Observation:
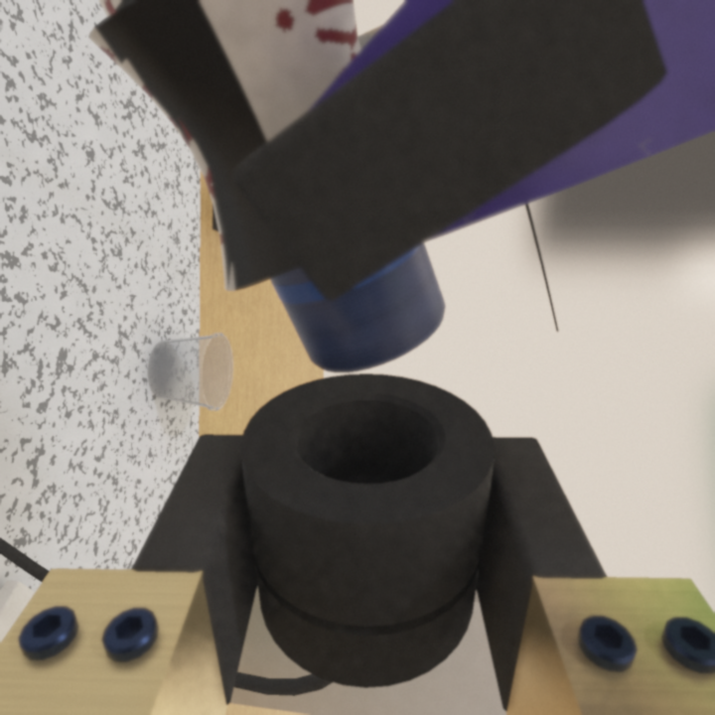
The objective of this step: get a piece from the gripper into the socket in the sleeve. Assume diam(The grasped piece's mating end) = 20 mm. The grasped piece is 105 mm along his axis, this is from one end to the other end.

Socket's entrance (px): (367, 432)
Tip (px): (377, 333)
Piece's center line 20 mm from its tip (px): (319, 194)
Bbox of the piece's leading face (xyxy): [314, 299, 444, 373]
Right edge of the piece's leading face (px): (443, 310)
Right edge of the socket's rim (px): (438, 433)
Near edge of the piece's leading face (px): (378, 366)
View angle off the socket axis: 55 deg
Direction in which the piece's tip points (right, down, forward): [0.37, 0.83, 0.41]
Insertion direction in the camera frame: [0.01, 0.90, 0.43]
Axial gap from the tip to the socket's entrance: 13.9 mm
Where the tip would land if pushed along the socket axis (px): (376, 417)
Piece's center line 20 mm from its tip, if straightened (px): (379, 182)
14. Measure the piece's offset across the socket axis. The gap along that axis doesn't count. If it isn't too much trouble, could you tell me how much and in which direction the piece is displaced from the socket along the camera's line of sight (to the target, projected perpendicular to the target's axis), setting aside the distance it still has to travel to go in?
3.8 mm away from the camera
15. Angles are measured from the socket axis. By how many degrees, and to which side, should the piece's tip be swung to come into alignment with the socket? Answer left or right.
21 degrees, left
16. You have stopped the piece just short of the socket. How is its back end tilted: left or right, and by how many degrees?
Left, 21°
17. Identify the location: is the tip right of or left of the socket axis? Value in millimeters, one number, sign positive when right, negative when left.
1.4
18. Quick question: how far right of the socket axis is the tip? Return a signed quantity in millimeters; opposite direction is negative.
1.4
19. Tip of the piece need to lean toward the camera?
Yes
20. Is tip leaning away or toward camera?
away
